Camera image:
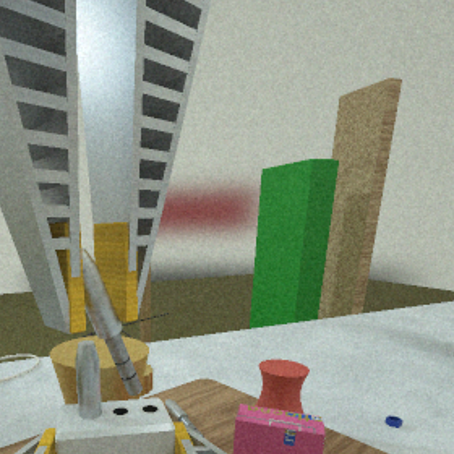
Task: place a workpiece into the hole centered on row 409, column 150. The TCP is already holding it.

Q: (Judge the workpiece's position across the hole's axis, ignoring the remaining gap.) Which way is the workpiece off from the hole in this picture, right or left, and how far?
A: Left, 5.8 mm

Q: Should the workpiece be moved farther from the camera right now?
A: Yes

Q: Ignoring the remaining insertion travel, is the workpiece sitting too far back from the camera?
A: No.

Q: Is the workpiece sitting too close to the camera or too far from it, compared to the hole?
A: Too close

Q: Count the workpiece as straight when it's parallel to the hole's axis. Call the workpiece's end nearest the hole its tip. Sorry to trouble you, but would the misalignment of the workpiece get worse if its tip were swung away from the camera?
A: Yes

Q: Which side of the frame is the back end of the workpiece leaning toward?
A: Left

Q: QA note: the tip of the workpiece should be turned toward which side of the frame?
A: Left
